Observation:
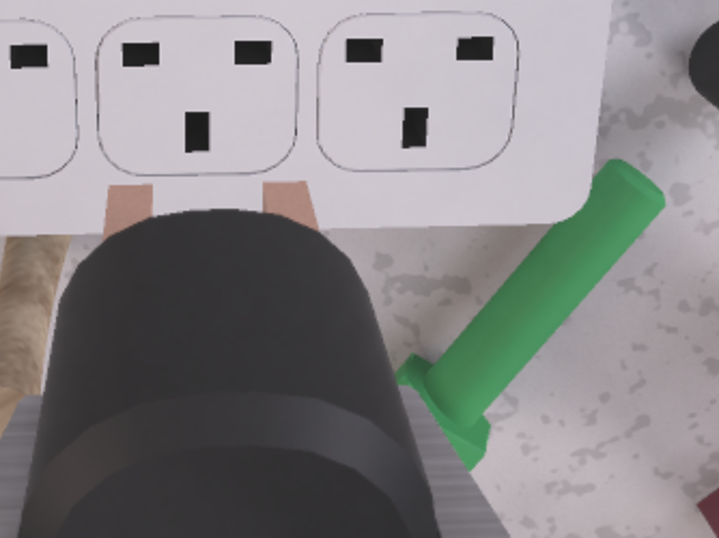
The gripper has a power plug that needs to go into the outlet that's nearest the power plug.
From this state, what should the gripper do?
It's lined up and straight, so slide it straight in.
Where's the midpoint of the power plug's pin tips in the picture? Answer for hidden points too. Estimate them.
(207, 251)
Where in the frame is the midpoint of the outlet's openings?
(197, 97)
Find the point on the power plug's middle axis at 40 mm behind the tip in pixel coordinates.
(224, 492)
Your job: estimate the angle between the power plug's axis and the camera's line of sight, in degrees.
36 degrees
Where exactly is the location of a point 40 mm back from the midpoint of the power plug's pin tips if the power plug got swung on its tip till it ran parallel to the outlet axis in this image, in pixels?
(224, 492)
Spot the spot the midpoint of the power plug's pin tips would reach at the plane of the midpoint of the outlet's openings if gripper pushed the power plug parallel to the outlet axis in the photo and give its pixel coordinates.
(197, 97)
